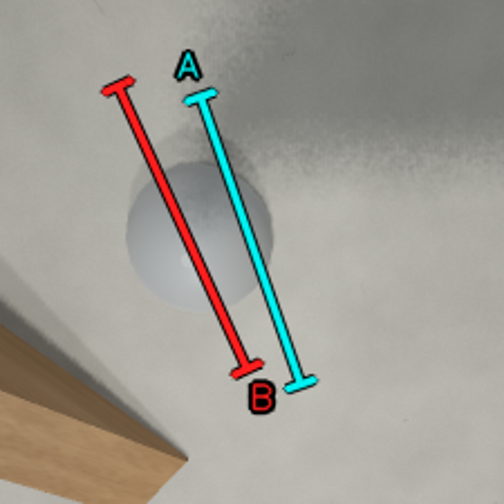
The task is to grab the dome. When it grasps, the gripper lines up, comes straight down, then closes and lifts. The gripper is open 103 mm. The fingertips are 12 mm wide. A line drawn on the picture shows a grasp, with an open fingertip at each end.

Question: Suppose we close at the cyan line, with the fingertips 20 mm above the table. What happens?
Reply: A finger catches its edge, and pushes it aside.
